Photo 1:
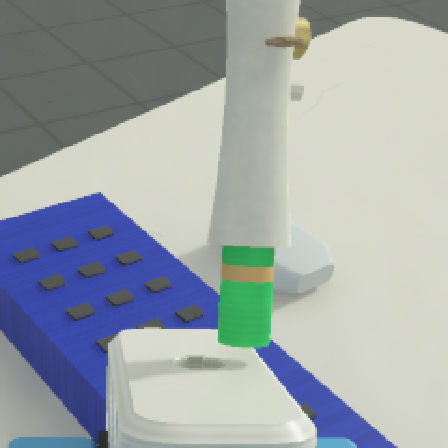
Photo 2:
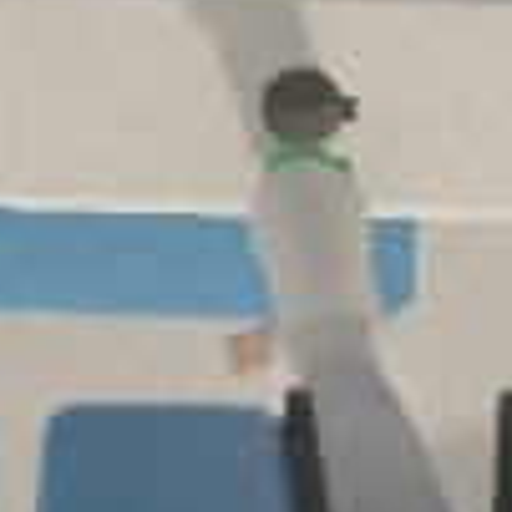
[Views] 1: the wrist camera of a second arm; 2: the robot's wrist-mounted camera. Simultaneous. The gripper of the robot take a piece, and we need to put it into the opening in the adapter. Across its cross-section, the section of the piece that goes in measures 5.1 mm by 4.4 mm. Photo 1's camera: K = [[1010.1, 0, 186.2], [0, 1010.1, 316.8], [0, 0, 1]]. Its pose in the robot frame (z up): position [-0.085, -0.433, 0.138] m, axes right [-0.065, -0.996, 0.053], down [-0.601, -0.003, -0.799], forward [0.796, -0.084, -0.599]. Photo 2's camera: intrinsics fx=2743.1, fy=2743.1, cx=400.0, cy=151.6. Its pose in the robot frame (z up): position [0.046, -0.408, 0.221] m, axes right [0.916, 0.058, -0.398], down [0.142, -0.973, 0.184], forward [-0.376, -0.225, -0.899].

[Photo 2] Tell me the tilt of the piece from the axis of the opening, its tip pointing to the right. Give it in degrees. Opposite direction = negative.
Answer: -2
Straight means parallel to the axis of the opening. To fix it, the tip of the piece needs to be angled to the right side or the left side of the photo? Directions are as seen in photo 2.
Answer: It needs to be angled to the right side.
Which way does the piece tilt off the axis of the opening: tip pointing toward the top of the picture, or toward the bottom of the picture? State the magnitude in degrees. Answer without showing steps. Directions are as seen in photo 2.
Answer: Up, 1°
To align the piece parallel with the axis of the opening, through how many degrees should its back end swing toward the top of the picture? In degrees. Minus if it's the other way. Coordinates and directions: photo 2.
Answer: 1
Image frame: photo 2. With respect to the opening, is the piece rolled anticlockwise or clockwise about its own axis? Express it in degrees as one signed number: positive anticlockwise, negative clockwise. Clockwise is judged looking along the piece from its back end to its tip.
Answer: 22
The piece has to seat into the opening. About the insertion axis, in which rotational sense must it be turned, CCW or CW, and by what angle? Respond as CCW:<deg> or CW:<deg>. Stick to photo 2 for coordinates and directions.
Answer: CW:22
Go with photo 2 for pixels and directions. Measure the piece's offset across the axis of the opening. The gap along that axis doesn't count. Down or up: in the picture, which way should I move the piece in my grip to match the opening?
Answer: up
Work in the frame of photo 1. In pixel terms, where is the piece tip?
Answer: [243, 343]
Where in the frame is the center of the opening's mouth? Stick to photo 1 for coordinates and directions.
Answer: [198, 362]
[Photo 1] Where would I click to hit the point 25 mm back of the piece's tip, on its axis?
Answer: [260, 43]
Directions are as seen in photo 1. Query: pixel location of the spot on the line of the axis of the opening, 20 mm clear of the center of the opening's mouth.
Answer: [206, 124]
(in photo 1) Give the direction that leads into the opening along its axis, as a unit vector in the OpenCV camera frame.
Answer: [-0.03, 0.98, 0.17]
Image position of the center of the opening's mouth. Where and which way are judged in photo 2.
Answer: [302, 108]
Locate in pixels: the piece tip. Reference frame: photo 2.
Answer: [300, 181]
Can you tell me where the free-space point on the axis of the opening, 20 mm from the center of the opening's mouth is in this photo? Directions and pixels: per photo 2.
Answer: [311, 200]
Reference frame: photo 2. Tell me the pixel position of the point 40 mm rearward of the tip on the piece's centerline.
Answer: [353, 438]
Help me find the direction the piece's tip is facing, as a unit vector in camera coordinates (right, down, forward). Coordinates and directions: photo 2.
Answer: [-0.09, -0.26, 0.96]
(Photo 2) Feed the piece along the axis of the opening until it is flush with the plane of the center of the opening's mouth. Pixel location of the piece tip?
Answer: [300, 173]
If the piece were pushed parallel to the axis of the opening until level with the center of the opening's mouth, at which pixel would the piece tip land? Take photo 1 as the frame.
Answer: [242, 362]
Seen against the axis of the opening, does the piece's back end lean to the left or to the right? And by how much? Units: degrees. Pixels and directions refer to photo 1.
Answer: Right, 1°
